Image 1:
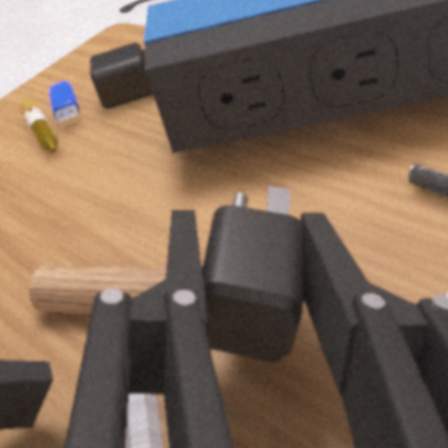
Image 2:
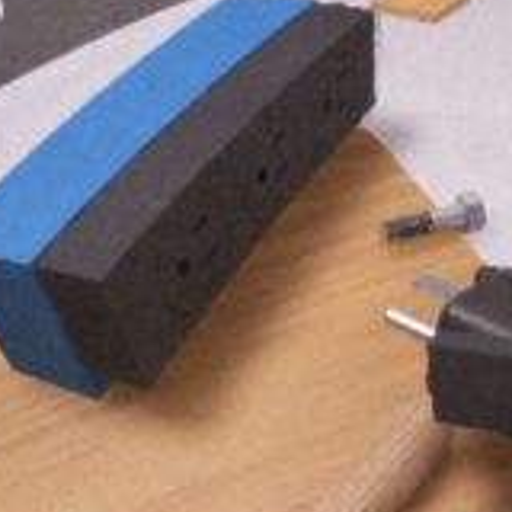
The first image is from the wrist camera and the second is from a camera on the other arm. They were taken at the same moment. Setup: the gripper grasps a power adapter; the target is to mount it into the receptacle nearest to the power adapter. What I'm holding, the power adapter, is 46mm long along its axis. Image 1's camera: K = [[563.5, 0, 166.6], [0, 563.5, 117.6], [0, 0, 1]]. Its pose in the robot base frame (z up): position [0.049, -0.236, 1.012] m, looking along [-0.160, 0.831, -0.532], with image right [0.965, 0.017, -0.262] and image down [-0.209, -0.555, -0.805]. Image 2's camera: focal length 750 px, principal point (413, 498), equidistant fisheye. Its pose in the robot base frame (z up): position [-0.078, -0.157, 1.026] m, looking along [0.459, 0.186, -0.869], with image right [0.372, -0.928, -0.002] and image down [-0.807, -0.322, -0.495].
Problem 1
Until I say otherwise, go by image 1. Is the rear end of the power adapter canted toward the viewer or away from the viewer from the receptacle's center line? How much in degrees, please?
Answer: away, 0.4°

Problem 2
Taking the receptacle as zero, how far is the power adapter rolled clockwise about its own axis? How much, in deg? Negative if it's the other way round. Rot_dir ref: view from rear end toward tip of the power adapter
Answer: 17.2

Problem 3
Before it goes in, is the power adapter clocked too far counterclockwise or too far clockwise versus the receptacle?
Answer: clockwise

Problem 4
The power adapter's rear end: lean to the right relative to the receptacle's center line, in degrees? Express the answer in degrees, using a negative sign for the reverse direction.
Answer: -11.6
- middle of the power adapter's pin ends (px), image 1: (259, 200)
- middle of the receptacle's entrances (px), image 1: (241, 95)
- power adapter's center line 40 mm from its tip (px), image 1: (246, 310)
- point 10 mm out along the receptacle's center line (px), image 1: (243, 109)
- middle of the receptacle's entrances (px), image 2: (194, 253)
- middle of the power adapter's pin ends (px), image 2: (401, 306)
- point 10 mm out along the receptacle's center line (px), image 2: (224, 260)
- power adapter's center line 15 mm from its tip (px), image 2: (452, 331)
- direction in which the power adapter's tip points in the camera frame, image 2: [-0.83, -0.48, 0.28]
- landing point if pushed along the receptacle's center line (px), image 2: (195, 254)
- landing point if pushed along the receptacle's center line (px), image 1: (241, 96)
